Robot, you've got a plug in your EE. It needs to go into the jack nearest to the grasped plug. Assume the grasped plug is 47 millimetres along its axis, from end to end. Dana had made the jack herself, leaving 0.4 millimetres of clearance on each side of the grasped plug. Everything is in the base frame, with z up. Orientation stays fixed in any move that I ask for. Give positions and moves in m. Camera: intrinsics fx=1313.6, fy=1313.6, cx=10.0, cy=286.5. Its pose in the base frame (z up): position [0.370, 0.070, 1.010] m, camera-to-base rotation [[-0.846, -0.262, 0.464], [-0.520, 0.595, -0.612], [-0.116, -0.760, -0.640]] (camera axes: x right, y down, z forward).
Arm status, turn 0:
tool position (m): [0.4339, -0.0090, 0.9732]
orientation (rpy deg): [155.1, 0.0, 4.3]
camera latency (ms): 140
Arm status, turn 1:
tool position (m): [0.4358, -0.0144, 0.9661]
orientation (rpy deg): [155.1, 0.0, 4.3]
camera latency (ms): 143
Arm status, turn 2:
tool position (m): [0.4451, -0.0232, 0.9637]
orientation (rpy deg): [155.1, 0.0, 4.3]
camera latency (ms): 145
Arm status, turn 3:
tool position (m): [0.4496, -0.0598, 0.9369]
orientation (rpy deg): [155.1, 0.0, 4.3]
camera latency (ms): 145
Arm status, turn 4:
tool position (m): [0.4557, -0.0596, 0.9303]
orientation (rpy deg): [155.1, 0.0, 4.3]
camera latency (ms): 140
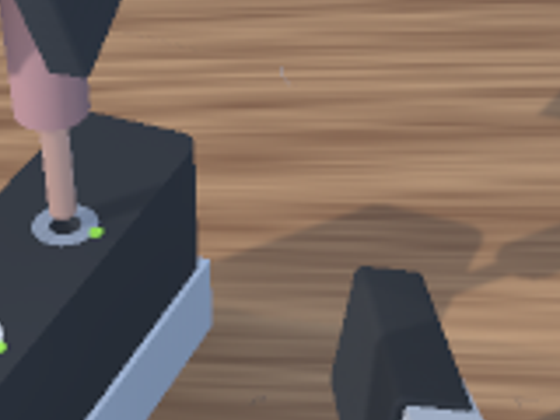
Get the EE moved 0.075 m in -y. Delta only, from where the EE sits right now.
[0.0000, -0.0750, 0.0000]
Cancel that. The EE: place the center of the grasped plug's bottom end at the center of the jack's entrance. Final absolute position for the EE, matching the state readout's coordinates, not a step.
[0.4556, -0.0597, 0.9283]
